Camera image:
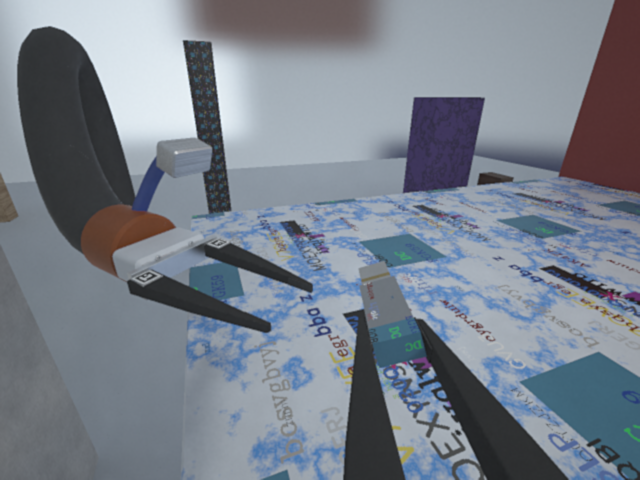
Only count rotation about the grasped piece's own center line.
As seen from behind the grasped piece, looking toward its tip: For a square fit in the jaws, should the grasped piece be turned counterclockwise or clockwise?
Clockwise
